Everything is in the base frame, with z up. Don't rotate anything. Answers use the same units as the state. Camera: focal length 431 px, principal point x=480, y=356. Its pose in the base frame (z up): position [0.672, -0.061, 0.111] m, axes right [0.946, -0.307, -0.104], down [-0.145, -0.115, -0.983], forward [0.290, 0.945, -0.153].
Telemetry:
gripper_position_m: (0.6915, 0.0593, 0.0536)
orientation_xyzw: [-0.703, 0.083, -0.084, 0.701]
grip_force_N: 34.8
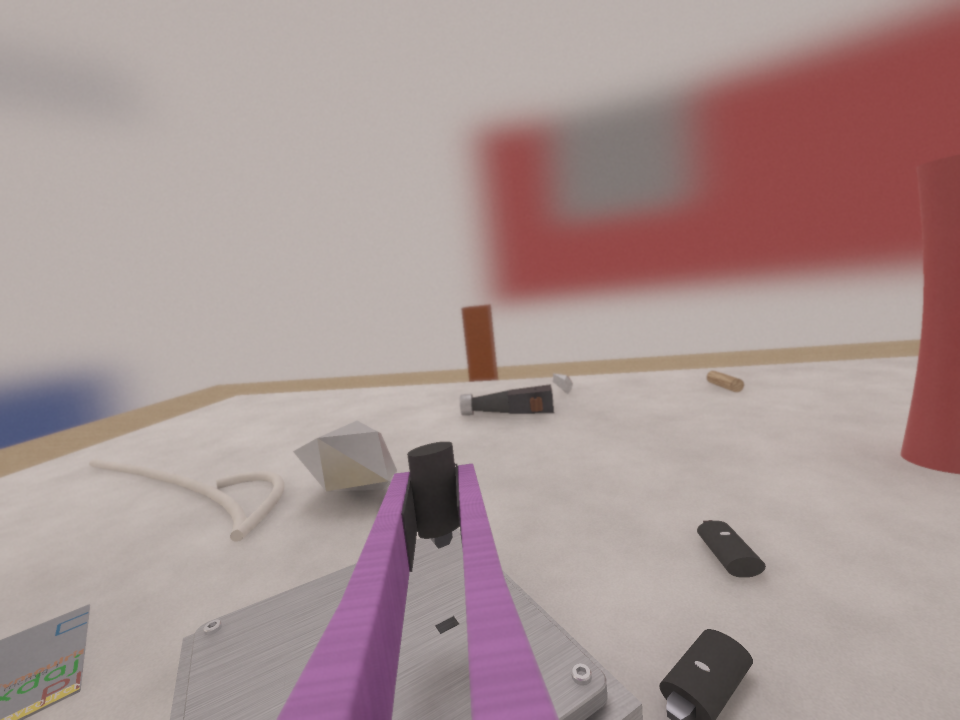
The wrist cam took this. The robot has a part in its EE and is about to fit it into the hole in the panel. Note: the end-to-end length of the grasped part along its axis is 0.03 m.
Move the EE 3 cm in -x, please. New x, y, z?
(0.6615, 0.0593, 0.0536)
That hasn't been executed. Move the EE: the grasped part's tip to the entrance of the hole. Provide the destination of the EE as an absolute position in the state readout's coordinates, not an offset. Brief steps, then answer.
Now at (0.6915, 0.0593, 0.0536)
Move by (-0.0013, 0.0024, -0.0275)
x: 0.6915 - 0.0013 = 0.6902
y: 0.0593 + 0.0024 = 0.0617
z: 0.0536 - 0.0275 = 0.0261
So: (0.6902, 0.0617, 0.0261)
